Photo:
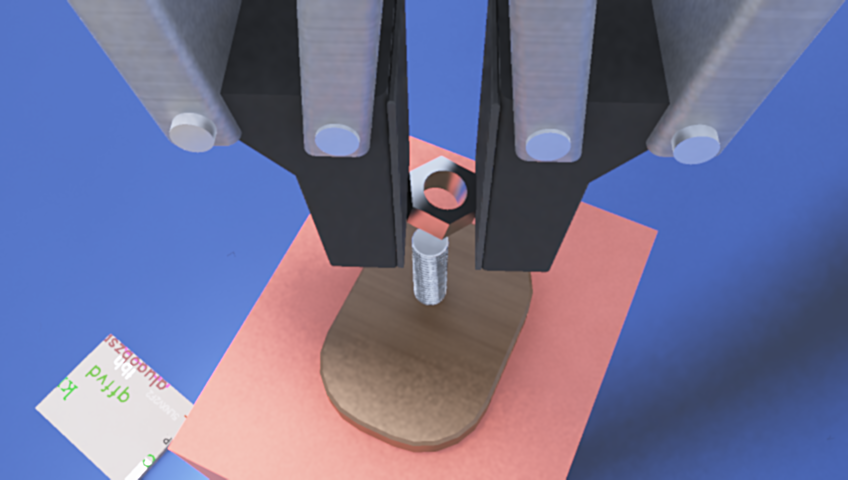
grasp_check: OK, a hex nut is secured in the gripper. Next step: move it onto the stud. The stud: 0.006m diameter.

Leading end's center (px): [437, 206]
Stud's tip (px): [430, 240]
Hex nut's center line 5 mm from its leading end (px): [445, 189]
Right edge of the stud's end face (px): [448, 240]
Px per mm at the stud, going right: 6.3
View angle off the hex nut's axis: 31°
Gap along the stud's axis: 0.0114 m
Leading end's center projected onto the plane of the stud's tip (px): [437, 242]
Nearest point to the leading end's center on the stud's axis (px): [430, 204]
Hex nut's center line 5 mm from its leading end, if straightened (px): [437, 189]
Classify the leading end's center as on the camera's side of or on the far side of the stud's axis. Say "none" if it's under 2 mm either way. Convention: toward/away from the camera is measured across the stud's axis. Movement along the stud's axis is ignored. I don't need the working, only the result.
none
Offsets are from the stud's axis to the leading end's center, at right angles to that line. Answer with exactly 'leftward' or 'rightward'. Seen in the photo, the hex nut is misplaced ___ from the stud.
rightward
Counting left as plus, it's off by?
-1.1 mm
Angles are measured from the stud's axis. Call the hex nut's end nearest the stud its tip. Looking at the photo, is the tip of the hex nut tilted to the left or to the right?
To the left.
